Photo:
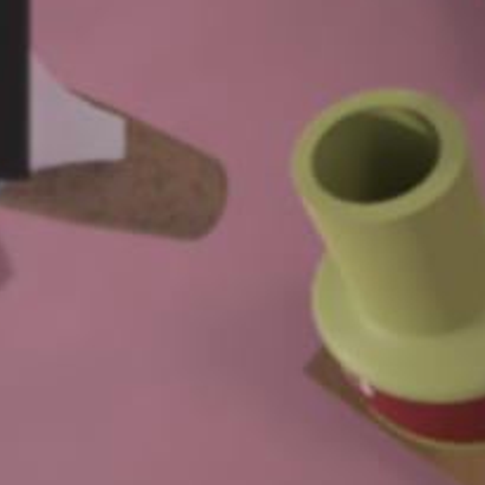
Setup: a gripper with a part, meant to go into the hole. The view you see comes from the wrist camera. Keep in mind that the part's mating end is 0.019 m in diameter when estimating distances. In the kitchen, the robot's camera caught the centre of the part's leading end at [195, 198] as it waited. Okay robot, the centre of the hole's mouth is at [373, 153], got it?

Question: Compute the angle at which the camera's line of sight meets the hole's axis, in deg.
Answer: 36.2 degrees
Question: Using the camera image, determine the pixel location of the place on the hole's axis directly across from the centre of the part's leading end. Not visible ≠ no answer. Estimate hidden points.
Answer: [356, 111]
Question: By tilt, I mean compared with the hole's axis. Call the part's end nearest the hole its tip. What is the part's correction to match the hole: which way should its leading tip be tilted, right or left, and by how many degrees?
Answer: Left, 27.6 degrees
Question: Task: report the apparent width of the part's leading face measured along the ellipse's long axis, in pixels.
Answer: 89 px
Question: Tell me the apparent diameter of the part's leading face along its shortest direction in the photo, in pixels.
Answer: 60 px
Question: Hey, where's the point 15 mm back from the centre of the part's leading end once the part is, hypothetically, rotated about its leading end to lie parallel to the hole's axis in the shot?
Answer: [158, 147]
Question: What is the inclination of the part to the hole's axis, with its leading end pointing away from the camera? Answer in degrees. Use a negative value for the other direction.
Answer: 0.9
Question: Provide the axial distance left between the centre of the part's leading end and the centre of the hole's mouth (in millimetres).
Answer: 11.8 mm
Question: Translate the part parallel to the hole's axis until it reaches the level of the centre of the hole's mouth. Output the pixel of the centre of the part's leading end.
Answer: [219, 232]
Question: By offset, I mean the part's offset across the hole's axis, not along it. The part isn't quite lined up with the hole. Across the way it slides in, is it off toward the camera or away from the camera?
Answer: toward
